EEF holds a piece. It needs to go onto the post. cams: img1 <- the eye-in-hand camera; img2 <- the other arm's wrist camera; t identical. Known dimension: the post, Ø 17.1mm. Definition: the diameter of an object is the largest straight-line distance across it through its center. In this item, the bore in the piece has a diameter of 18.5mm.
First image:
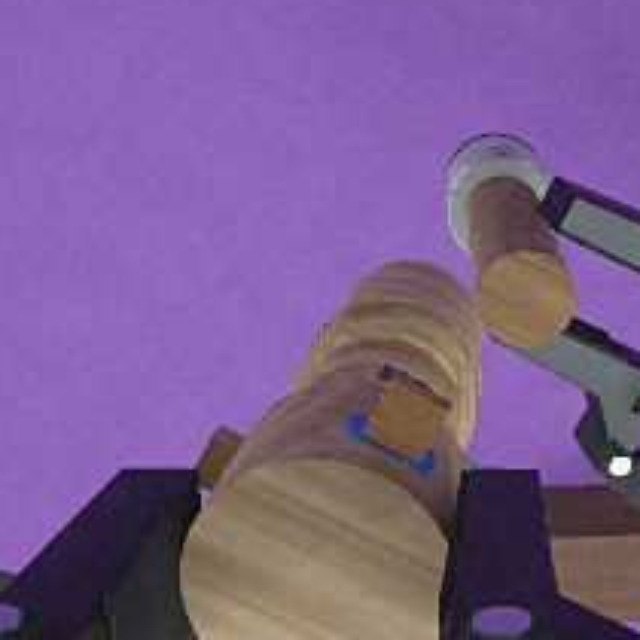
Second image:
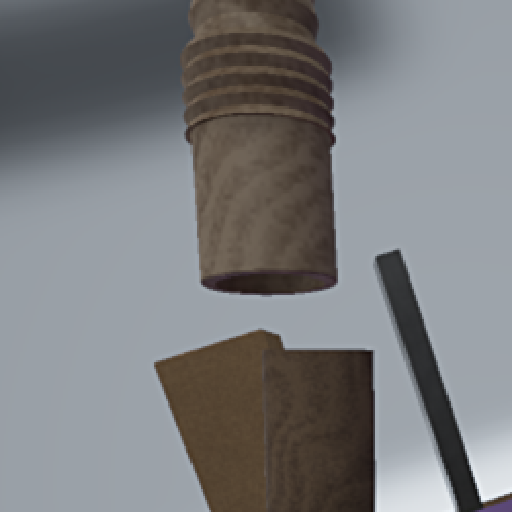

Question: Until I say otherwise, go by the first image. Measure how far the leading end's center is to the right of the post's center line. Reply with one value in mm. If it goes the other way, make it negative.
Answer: -19.6

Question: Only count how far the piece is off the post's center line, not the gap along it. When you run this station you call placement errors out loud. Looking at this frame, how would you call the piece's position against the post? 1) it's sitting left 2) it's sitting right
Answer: 1

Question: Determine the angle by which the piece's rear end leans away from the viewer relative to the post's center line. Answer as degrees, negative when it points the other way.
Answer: -1

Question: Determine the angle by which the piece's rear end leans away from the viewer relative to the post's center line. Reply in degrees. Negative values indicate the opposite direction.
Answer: -1

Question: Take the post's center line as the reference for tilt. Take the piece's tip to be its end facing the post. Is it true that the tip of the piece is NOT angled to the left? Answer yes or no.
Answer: yes
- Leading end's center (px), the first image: (411, 329)
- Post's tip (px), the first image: (526, 299)
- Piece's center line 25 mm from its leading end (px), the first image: (393, 380)
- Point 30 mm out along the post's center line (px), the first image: (541, 354)
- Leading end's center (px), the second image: (270, 284)
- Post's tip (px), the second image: (318, 350)
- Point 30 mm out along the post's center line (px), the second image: (313, 148)
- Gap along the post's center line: 11.4 mm
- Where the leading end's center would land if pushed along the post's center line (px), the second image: (272, 351)
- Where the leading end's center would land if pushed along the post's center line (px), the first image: (412, 309)

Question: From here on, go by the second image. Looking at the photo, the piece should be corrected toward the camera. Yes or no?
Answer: Yes
